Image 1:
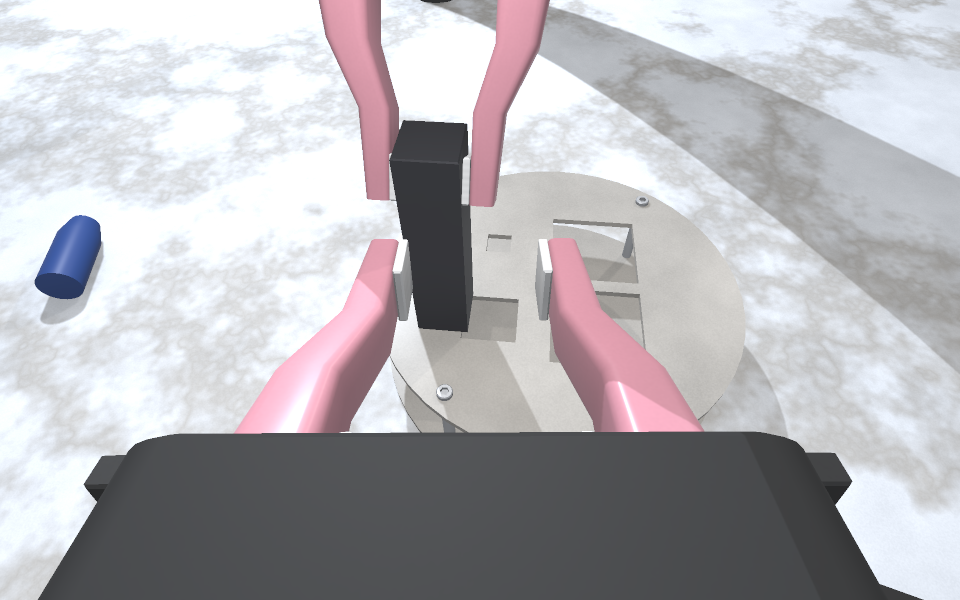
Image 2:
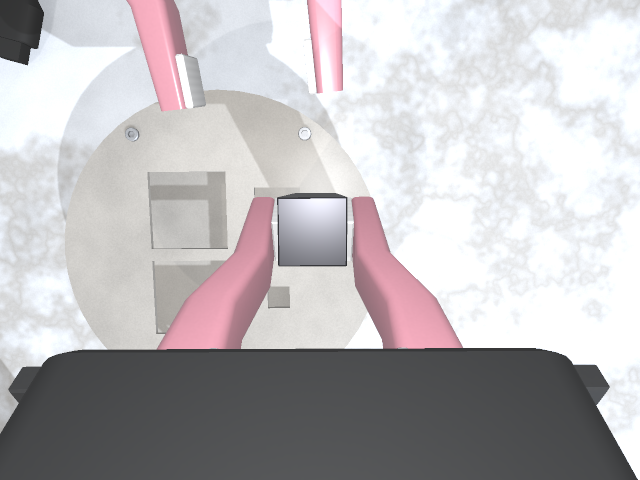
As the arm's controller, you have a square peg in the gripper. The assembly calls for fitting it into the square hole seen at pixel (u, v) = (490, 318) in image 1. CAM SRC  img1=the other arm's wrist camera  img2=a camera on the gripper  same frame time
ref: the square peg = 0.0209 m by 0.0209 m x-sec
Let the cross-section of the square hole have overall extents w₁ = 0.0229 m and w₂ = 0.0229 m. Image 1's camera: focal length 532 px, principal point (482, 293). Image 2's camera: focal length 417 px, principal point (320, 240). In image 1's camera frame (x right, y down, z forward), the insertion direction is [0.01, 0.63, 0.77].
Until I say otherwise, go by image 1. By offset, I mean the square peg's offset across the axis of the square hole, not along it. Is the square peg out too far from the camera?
Yes
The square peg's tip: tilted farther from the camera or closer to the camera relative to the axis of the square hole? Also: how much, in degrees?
0°
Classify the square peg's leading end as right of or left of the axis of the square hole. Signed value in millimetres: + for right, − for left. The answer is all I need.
-18.7
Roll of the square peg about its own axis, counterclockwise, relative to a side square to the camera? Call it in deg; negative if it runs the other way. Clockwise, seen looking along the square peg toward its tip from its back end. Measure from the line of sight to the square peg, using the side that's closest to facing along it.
-13
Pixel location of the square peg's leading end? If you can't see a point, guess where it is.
(446, 311)
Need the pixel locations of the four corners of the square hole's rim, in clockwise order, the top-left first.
(467, 295), (518, 299), (515, 342), (460, 338)
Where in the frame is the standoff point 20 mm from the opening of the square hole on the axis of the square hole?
(490, 288)
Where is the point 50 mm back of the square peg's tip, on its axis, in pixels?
(438, 226)
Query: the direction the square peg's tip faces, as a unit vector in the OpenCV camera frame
[0.01, 0.63, 0.77]
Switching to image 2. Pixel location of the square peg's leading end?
(315, 213)
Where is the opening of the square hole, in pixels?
(277, 210)
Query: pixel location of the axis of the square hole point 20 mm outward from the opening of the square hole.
(272, 212)
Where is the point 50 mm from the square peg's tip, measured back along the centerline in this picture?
(314, 222)
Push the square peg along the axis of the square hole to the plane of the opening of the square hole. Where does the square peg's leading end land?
(315, 213)
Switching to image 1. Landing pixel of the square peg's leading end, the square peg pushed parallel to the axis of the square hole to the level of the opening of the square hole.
(446, 311)
